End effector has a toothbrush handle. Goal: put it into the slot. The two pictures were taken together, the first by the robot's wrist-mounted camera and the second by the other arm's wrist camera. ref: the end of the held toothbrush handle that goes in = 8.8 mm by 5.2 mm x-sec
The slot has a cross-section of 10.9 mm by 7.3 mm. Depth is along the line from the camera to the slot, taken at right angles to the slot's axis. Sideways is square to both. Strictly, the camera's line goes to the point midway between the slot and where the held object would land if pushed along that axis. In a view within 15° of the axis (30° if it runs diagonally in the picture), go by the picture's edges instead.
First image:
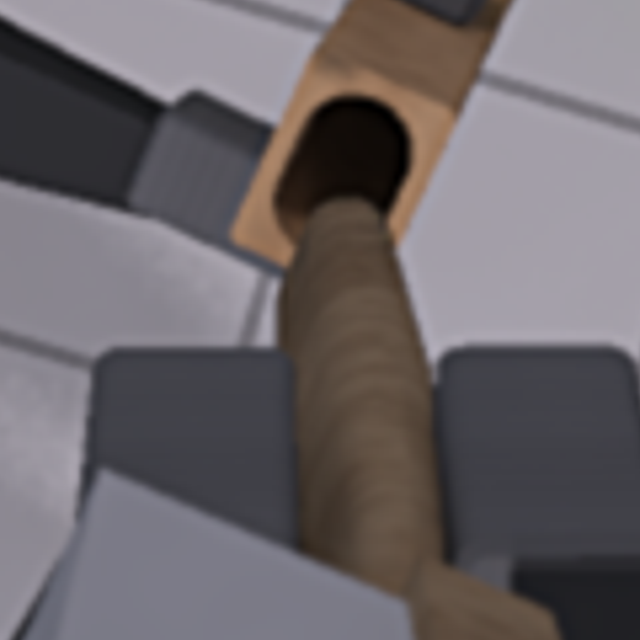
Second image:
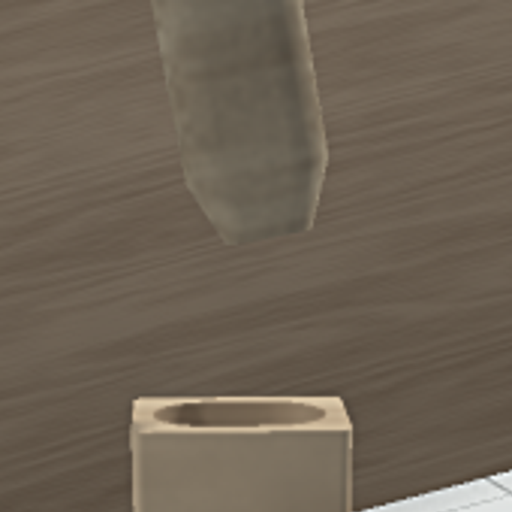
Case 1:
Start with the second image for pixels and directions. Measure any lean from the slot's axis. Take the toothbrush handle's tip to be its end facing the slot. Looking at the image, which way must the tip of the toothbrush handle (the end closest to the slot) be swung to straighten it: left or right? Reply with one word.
left
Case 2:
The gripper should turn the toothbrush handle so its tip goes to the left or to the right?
So the tip goes to the left.
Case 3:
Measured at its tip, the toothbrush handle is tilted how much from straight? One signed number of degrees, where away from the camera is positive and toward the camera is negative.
-5°
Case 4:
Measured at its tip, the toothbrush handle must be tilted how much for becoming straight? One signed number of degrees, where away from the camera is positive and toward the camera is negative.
+5°
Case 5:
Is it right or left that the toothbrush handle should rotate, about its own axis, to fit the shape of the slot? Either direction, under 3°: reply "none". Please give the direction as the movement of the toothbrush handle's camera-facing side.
none
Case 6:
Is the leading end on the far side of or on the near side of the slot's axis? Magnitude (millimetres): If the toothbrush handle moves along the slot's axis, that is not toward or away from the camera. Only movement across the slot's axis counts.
far side, 1.9 mm
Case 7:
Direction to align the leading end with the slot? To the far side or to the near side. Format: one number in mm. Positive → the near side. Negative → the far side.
1.9
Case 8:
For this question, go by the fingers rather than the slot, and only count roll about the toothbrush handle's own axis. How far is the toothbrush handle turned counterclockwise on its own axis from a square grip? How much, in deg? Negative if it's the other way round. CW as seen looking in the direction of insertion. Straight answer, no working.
-25
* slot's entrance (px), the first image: (342, 177)
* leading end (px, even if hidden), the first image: (333, 263)
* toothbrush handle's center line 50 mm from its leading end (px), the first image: (355, 427)
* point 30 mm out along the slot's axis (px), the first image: (263, 315)
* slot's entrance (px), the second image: (239, 413)
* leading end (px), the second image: (269, 237)
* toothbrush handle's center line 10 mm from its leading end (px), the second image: (238, 67)
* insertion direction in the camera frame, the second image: [0.01, 0.93, 0.37]
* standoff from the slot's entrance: 10.5 mm
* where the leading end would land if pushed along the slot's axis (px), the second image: (269, 407)
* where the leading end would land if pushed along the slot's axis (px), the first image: (357, 217)
